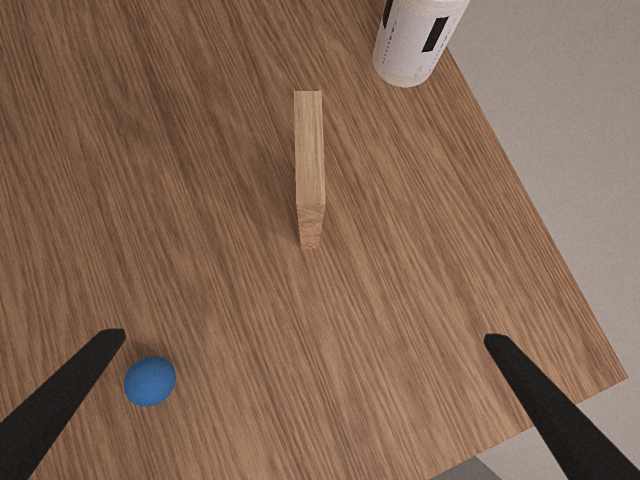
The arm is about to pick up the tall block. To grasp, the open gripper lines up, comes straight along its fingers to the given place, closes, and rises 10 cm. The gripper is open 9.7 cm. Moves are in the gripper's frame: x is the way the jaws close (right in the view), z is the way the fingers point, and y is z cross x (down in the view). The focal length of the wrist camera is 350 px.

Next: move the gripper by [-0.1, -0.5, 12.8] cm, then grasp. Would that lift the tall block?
Yes

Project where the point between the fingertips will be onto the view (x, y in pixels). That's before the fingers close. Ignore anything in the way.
[308, 186]

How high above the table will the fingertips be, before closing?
6.9 cm

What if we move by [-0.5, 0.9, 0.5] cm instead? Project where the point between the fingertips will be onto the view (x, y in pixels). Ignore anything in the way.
[288, 349]

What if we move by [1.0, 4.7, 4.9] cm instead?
[328, 347]

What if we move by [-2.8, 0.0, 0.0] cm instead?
[203, 334]

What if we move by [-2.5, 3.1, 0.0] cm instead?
[223, 416]

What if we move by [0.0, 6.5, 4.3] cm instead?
[306, 386]

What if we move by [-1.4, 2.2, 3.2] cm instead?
[270, 324]

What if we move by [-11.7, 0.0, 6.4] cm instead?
[35, 233]
